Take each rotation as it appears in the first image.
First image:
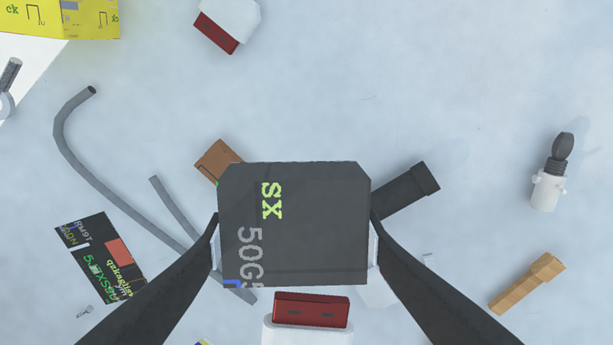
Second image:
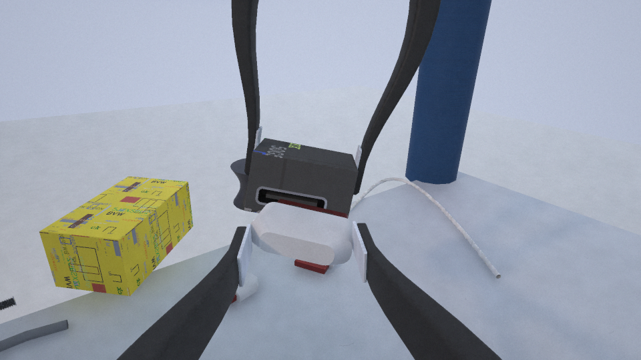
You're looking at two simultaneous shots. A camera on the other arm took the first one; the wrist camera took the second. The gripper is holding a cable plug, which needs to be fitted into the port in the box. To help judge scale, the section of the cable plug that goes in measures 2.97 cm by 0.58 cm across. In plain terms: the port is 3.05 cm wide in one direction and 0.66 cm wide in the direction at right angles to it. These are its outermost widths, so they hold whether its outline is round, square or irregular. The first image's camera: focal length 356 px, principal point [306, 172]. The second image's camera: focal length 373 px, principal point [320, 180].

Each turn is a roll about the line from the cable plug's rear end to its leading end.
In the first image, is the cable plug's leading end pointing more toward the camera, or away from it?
Toward

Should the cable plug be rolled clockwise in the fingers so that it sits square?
Yes

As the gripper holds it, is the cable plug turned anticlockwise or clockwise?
Anticlockwise
